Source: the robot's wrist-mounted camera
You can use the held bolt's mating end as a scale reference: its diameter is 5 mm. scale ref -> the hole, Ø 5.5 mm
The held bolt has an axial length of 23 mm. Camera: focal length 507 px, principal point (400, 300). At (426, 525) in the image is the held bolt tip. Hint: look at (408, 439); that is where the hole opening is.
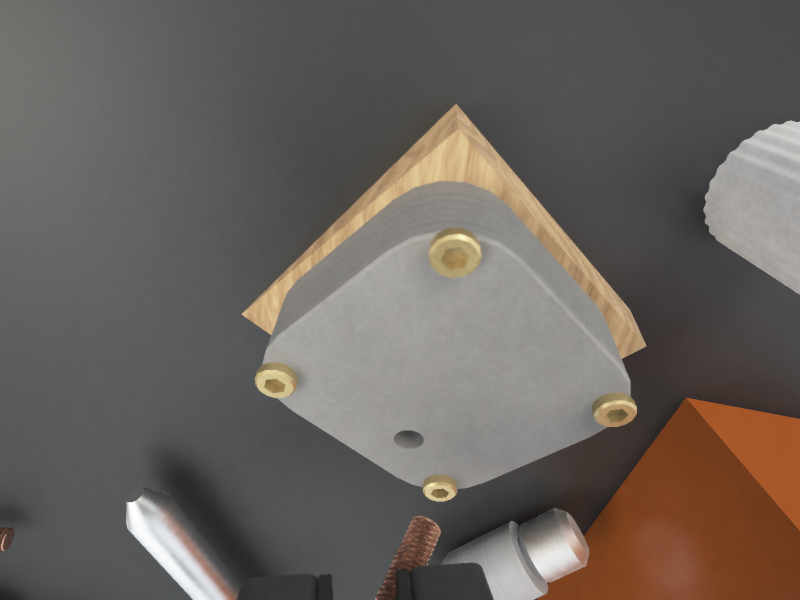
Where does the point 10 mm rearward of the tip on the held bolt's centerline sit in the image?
(399, 586)
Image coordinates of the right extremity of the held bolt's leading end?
(441, 531)
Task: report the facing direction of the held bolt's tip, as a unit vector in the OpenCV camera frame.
[0.43, -0.56, 0.71]
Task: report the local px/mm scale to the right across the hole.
5.5
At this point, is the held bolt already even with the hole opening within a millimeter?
No
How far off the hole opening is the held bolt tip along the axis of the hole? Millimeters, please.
15.4 mm
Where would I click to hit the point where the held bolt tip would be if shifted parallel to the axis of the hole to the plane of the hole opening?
(427, 442)
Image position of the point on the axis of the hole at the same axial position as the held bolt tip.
(405, 521)
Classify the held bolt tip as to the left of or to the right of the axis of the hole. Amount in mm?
Right, 3.4 mm
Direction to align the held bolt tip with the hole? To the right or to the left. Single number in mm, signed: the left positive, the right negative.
+3.4
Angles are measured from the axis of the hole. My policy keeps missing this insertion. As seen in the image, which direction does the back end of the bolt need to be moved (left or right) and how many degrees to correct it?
Right, 22 degrees
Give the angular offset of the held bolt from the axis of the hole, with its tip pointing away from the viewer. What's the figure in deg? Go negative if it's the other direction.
0
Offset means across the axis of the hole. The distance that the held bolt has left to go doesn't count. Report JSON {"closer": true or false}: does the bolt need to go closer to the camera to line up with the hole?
{"closer": true}
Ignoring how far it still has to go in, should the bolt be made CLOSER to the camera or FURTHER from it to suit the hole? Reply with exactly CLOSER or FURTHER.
CLOSER
